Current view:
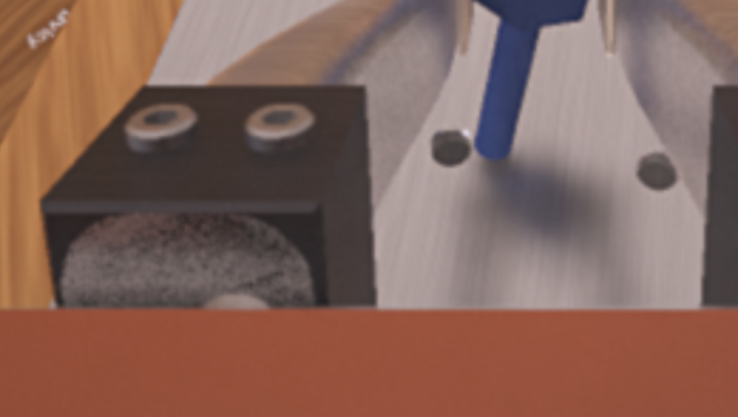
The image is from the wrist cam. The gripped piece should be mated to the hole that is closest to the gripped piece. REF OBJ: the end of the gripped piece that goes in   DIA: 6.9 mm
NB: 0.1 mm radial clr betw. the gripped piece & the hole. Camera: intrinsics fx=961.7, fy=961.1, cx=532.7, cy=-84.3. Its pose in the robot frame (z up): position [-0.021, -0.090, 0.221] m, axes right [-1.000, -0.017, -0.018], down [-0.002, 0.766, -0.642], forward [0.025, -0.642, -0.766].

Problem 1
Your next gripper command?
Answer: Tilt the gripped piece's back end 13° left and 12° toward the camera, pivoting on its tip. Move the gripped piece 7.3 mm left and 3.0 mm away from the camera. Then push it straight in.

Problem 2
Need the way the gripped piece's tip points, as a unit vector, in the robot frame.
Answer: [0.19, 0.23, -0.95]

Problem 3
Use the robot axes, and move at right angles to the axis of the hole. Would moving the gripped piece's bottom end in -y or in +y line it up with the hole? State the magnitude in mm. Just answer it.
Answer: -y, 1.5 mm

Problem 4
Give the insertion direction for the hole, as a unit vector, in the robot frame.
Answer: [0.00, 0.00, -1.00]
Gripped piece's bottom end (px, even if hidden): (492, 147)
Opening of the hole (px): (450, 146)
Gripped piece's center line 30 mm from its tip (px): (519, 25)
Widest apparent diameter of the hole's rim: 40 px
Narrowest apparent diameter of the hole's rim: 36 px
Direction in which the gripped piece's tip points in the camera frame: [-0.17, 0.79, 0.59]
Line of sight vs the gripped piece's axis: 40°
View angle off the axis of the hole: 27°
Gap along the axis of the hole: 2.8 mm
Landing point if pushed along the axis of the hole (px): (493, 154)
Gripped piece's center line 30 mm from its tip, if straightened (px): (482, 59)
